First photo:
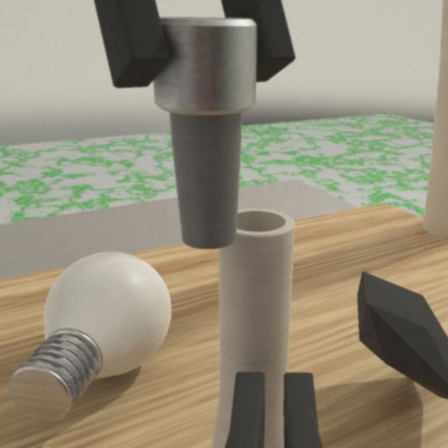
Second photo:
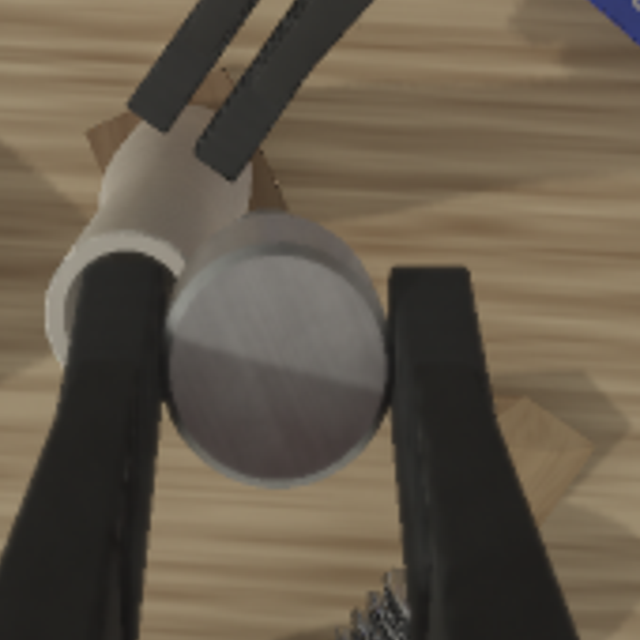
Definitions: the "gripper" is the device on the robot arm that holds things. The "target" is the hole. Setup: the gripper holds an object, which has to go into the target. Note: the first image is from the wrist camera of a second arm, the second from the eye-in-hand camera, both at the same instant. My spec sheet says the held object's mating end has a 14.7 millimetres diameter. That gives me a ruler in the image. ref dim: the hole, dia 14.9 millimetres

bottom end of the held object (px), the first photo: (209, 237)
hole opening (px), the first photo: (256, 220)
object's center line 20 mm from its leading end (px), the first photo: (207, 152)
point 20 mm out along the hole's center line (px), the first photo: (258, 143)
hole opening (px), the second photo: (125, 314)
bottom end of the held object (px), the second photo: (268, 261)
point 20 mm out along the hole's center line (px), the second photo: (104, 362)
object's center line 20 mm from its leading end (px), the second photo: (271, 298)
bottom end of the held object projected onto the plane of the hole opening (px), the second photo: (268, 258)
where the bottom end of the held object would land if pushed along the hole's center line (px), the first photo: (209, 243)

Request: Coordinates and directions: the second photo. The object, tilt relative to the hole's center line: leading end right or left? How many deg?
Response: 1.3° left

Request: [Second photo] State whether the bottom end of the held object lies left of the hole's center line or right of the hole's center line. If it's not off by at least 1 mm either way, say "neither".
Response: right

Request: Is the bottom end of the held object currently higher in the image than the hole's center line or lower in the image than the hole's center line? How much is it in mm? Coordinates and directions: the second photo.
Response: 6.5 mm higher

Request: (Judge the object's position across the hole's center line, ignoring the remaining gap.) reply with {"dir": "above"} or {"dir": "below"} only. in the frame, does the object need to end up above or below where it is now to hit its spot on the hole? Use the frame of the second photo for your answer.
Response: {"dir": "below"}

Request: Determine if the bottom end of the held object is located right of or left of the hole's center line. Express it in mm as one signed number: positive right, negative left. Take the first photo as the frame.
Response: -11.4

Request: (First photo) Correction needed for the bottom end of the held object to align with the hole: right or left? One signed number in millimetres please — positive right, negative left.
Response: 11.4
